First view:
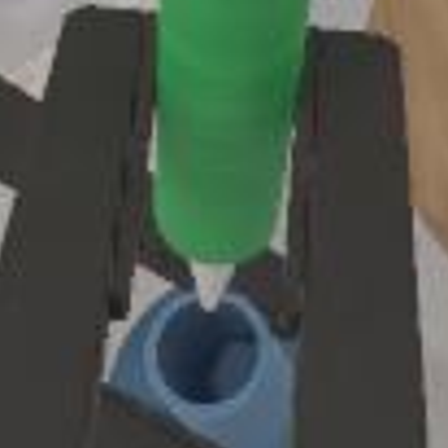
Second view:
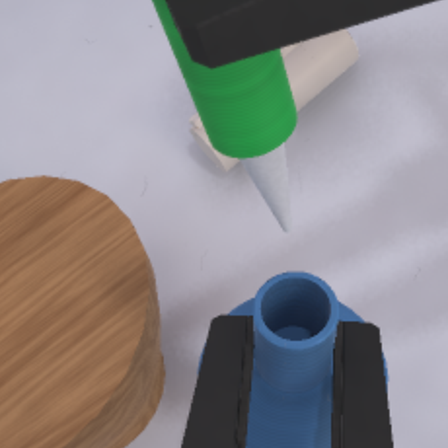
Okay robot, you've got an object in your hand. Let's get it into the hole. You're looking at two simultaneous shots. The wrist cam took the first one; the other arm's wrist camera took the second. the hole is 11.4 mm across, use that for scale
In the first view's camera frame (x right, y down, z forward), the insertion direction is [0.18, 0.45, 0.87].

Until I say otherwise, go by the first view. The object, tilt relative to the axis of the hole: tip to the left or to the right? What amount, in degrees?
Left, 12°
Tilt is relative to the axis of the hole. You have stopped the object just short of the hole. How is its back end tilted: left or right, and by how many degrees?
Right, 12°
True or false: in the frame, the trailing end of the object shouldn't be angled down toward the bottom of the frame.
False
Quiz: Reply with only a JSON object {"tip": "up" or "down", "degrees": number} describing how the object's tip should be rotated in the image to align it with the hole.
{"tip": "up", "degrees": 8}
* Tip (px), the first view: [209, 303]
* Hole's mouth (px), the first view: [207, 351]
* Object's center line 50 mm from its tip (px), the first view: [232, 25]
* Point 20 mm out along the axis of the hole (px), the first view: [170, 301]
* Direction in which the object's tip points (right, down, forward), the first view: [-0.03, 0.58, 0.81]
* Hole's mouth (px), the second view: [295, 308]
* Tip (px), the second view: [288, 228]
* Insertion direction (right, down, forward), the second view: [0.01, 0.43, 0.90]
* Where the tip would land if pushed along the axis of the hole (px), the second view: [286, 290]
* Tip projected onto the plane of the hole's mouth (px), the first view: [240, 350]
